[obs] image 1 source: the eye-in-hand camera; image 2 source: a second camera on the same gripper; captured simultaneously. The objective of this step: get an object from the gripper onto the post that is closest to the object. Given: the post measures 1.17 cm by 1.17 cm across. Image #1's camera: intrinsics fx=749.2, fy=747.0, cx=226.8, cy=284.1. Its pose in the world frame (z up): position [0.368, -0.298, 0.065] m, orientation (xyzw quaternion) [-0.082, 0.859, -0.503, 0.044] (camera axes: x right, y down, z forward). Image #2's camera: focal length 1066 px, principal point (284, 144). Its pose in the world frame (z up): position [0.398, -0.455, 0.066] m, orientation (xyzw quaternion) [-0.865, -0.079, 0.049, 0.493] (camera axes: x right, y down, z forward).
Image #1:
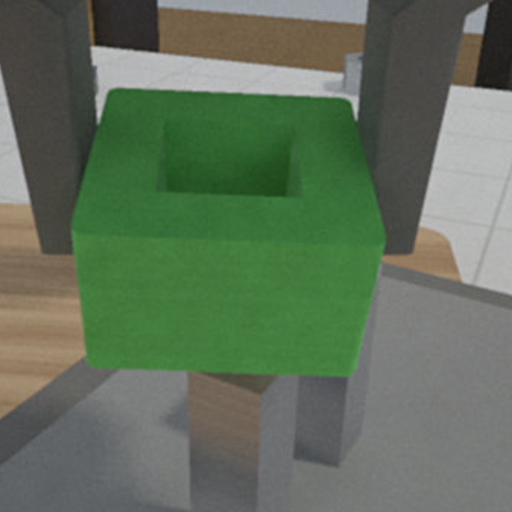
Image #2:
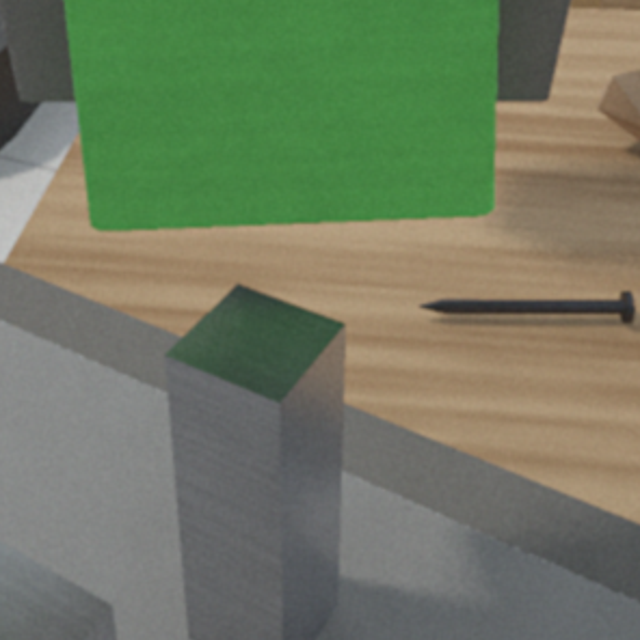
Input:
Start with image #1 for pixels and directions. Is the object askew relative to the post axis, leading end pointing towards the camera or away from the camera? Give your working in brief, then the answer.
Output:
If it were straight, the object would be seen about 61° from end-on
It's seen about 49° from end-on
Its top leans 61 - 49 = 12° towards the camera, so its leading end points away from the camera
So: away
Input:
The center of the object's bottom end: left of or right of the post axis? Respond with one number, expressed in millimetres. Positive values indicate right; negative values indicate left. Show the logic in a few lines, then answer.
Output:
Leading end at (222, 285), post at (244, 360)
Gap along the axis ≈ 15.4 mm
Pushed straight on, it lands at (222, 384)
Its miss has a component of 22.1 px left
Scale that way ≈ 7.23 px/mm
Offset = 22.1 / 7.23 = 3.1 mm
So: -3.1
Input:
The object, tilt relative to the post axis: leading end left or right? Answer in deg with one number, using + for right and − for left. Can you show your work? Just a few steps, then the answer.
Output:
Leading end at (222, 285)
10 mm back along its center line: (226, 220)
If it were straight, that would be at (222, 211)
The difference has a component of 3.6 px right
At about 8.53 px/mm, that's 3.6 / 8.53 = 0.4 mm
Its top leans asin(0.4 / 10) = 2° that way, so its leading end points left
So: -2
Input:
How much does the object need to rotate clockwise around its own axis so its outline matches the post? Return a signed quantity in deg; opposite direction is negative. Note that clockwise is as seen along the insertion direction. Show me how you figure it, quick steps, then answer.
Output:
Across its leading end, its midline runs from (102, 280) to (341, 289)
Matched to the post, that would run from (125, 243) to (331, 331)
So it's rolled about 31° counterclockwise
So: 31
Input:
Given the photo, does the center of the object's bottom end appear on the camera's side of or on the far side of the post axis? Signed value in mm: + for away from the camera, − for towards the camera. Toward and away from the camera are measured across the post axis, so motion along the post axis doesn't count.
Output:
-5.7
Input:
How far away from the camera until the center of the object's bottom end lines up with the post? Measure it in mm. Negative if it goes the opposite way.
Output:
5.7
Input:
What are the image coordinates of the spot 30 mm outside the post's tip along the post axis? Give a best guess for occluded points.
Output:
(249, 158)
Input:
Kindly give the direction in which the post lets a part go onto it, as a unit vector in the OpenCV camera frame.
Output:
[-0.01, 0.87, 0.49]
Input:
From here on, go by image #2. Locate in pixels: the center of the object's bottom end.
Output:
(291, 157)
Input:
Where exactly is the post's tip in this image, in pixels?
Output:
(256, 339)
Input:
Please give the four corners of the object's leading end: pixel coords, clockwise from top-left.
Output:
(141, 114), (442, 101), (498, 218), (86, 234)
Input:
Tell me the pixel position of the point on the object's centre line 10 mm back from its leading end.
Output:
(286, 44)
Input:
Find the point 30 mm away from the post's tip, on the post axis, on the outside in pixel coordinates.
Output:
(248, 30)
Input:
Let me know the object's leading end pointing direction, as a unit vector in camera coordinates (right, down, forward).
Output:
[0.05, 0.95, 0.32]
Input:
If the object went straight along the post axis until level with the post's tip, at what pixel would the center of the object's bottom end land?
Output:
(292, 298)
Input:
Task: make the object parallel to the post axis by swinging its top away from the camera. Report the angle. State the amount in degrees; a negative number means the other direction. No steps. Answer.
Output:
-12
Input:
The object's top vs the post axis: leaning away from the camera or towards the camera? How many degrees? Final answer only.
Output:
away, 12°
